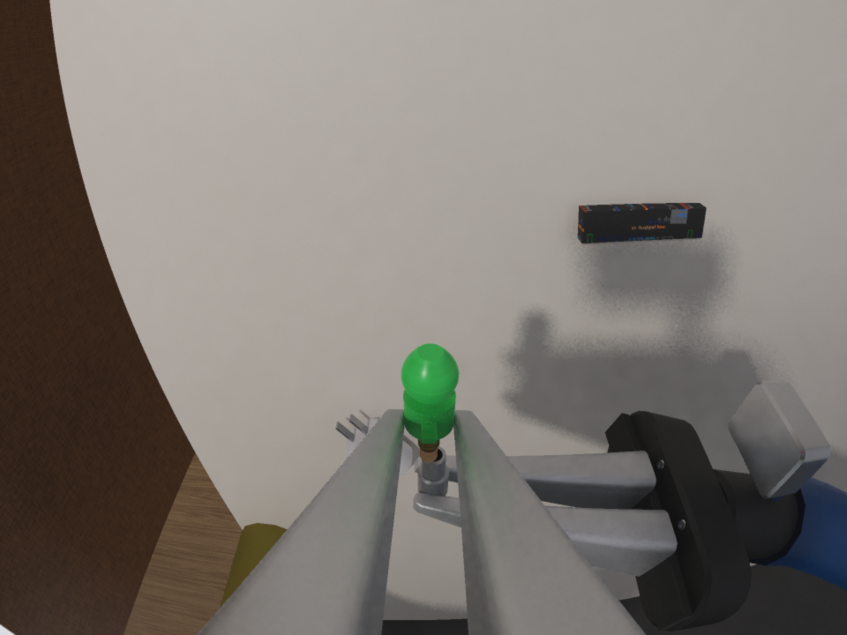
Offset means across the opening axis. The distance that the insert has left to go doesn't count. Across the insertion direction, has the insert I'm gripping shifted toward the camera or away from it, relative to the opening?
It has shifted toward the camera.
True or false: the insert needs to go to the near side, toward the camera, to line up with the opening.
False
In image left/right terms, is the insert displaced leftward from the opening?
Yes
